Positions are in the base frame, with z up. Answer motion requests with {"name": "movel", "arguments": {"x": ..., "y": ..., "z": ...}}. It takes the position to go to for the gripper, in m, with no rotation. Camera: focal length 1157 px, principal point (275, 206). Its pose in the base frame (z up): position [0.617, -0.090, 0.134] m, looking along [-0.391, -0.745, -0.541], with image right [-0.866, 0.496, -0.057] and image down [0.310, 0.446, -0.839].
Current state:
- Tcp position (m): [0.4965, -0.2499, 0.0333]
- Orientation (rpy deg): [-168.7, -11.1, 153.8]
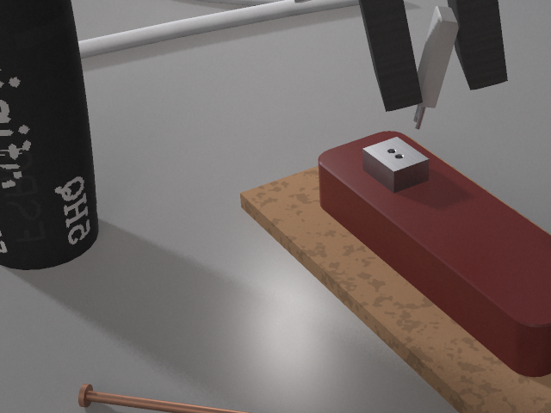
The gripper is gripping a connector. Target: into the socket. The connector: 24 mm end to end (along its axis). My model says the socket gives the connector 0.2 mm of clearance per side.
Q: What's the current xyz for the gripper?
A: [0.4965, -0.2499, 0.0333]
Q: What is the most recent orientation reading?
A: [-168.7, -11.1, 153.8]
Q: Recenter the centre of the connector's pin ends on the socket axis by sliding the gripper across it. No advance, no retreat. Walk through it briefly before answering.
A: Now at [0.4965, -0.2499, 0.0333]
Move by [0.0047, -0.0004, 0.0000]
x: 0.4965 + 0.0047 = 0.5012
y: -0.2499 - 0.0004 = -0.2503
z: 0.0333 + 0.0000 = 0.0333
Answer: {"name": "movel", "arguments": {"x": 0.5012, "y": -0.2503, "z": 0.0333}}
